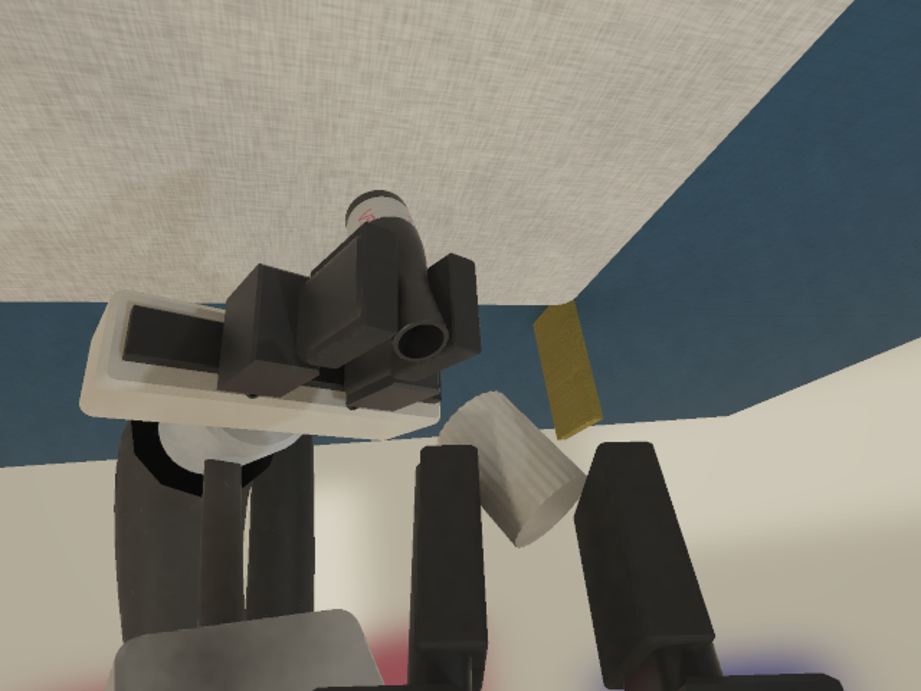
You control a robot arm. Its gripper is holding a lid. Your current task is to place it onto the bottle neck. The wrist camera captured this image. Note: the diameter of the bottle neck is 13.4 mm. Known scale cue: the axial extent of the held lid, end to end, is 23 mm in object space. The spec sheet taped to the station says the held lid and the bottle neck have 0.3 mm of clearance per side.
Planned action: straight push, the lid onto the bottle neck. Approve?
Not yet. Tilt the lid's rear end 20° to the left and 5° nearer to the camera, pivoting on its leading end. Shift the lid 3.8 mm to the left and 1.7 mm further from the camera. Then guide it straight on.
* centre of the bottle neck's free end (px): x=421, y=341
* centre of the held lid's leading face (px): x=471, y=425
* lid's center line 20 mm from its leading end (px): x=541, y=500
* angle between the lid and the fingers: 36°
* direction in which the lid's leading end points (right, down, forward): [-0.61, -0.58, 0.53]
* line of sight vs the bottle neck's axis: 47°
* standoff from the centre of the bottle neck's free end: 27.4 mm
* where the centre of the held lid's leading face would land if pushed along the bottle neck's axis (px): x=434, y=331
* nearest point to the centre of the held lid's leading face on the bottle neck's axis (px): x=455, y=436
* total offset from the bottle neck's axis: 4.1 mm
